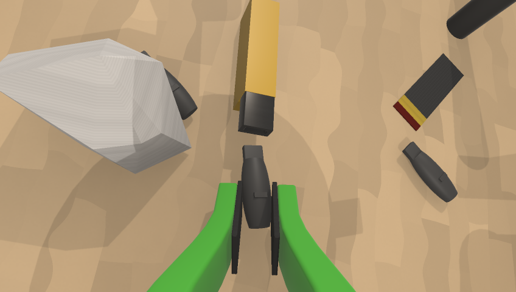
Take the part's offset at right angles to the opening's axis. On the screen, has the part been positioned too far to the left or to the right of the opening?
It has been positioned too far to the left.
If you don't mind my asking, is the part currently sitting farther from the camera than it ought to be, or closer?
farther
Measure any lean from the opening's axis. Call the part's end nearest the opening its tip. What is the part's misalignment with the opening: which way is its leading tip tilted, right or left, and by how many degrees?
Left, 8 degrees
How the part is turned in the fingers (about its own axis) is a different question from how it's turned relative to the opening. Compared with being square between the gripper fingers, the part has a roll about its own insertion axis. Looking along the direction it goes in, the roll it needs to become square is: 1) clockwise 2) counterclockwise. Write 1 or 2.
2
